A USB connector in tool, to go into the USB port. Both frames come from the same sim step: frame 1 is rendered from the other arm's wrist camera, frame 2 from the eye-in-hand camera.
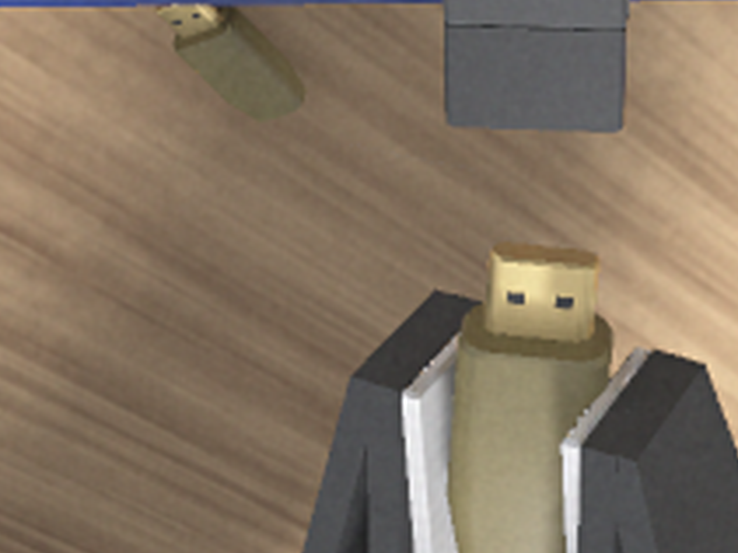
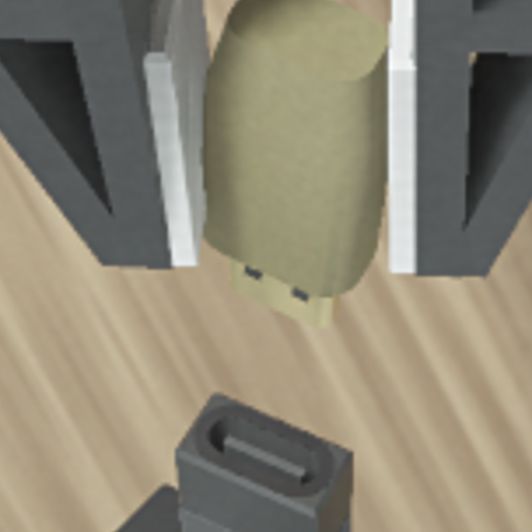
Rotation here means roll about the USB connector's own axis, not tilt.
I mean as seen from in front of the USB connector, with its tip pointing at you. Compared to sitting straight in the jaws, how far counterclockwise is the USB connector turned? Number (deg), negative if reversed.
+23.2
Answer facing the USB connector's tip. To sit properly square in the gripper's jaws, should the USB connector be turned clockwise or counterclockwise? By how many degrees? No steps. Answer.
Clockwise, 23.2 degrees
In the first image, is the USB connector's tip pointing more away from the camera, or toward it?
Toward
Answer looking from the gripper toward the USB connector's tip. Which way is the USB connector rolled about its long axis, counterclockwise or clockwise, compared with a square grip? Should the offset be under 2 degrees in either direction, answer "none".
Clockwise
